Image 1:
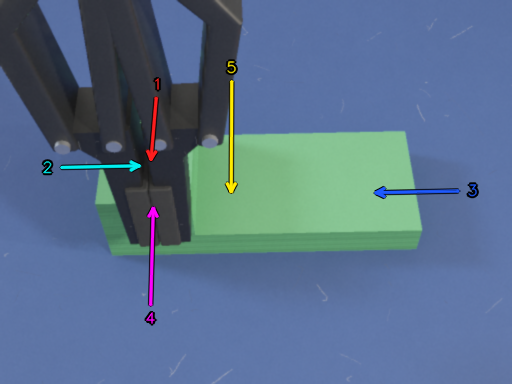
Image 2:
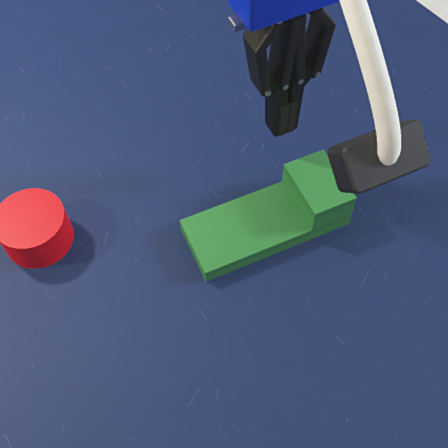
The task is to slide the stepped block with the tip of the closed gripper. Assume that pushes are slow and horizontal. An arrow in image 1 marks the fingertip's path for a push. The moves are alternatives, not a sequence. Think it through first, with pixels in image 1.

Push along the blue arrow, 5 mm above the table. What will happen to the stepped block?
Center of mass: (229, 184)
Path: (458, 190) to (376, 192)
The line of the push goes through the center of mass.
That leaves almost no lever to turn it.
Answer: It slides along with almost no turn.

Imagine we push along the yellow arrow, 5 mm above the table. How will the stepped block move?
Center of mass: (229, 184)
Path: (231, 81) to (231, 191)
Looking along the push, its line passes 1 mm left of the center of mass.
That leaves almost no lever to turn it.
Answer: It slides along with almost no turn.
